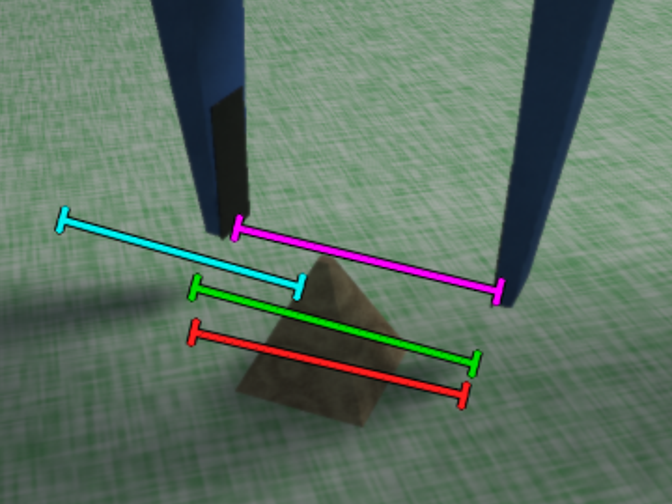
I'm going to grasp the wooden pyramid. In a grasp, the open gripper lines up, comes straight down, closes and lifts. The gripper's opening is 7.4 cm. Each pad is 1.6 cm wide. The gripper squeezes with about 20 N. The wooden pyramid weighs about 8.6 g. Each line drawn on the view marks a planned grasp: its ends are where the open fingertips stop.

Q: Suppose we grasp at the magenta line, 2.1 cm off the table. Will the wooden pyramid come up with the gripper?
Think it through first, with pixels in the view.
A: Open fingertips: [237, 227] and [498, 291]
Way in: clear.
Between the pads: nothing. They close 0.7 cm to the side of it.
Answer: No.
